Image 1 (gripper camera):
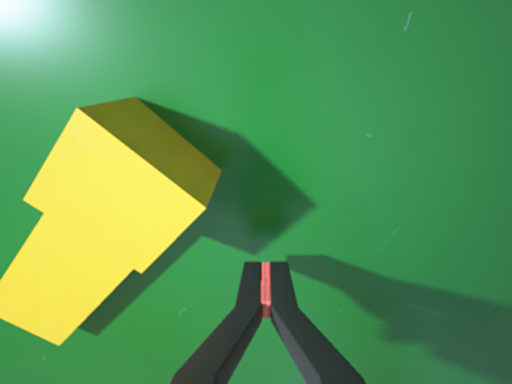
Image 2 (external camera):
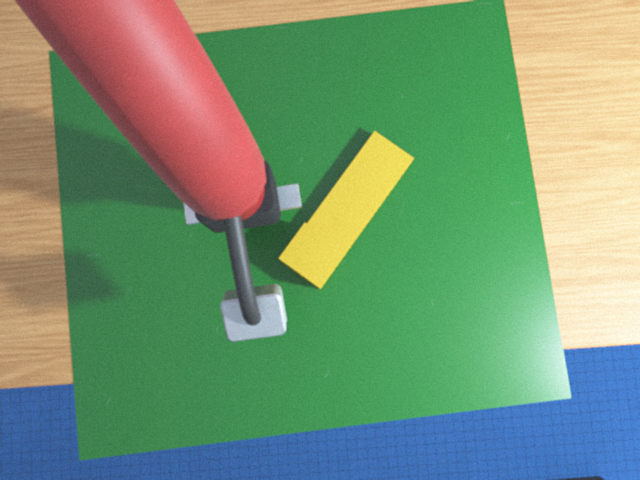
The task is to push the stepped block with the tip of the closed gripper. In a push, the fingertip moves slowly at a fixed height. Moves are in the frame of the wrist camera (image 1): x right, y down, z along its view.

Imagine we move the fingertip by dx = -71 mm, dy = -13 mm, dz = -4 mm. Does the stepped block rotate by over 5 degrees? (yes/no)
no
